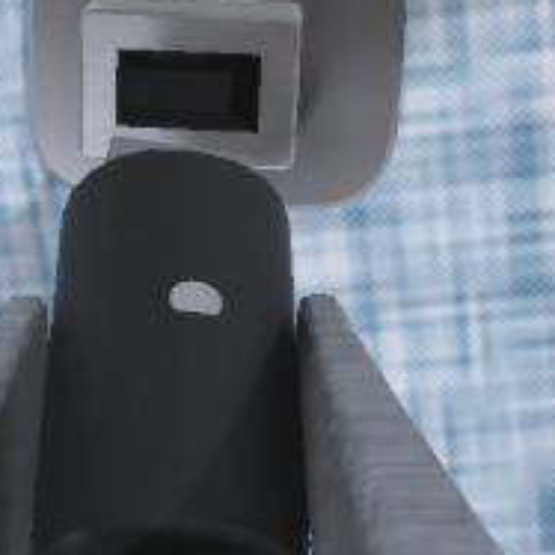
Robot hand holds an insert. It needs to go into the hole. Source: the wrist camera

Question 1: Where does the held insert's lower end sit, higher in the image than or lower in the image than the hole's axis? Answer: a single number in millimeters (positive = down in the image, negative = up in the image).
5
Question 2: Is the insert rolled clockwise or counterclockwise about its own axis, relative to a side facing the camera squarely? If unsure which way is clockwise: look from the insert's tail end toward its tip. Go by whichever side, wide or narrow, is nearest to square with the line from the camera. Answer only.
Clockwise
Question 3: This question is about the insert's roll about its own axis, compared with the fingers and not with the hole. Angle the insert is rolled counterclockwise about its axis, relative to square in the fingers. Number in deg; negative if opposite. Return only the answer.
-11.6
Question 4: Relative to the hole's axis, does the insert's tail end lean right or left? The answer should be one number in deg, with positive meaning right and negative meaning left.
3.8
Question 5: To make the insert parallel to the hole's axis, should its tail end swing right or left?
Left
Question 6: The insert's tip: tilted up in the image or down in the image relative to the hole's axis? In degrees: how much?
25.8° up
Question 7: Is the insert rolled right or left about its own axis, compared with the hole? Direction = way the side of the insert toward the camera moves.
Right
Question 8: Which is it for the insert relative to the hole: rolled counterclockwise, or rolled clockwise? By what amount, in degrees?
10.3° clockwise
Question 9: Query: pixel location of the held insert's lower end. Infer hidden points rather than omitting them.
[175, 172]
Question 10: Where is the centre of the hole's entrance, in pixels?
[187, 90]
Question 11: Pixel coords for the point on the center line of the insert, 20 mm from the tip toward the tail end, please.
[172, 329]
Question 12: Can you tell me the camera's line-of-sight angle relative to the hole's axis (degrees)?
13.3
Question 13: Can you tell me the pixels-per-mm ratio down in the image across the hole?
9.8
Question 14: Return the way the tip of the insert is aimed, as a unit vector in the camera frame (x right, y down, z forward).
[0.01, -0.71, 0.70]
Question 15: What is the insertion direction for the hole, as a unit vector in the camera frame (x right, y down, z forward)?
[0.09, -0.33, 0.94]
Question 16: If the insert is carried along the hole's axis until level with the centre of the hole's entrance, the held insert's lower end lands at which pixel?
[185, 140]
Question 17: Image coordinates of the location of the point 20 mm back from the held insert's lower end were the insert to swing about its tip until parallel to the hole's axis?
[154, 238]
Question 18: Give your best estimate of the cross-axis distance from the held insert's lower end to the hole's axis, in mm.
5
